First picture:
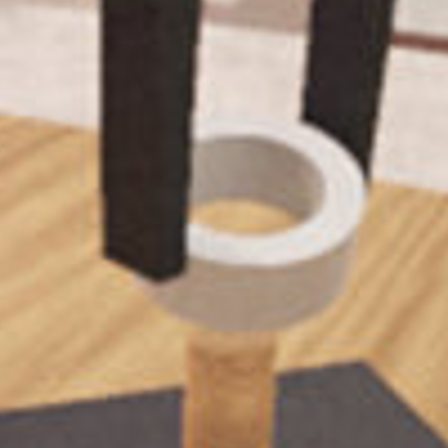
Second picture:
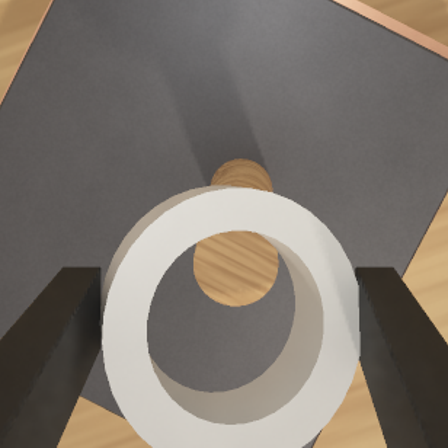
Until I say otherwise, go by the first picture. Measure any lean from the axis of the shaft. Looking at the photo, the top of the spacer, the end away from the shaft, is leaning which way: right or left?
right
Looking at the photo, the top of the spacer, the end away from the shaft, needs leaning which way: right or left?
left
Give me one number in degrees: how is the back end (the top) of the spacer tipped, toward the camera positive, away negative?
+19°
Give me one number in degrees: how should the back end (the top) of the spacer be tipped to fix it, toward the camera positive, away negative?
-19°
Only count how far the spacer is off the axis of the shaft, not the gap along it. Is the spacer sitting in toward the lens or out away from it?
out
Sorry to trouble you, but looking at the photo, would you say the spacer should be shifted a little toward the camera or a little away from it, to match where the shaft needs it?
toward
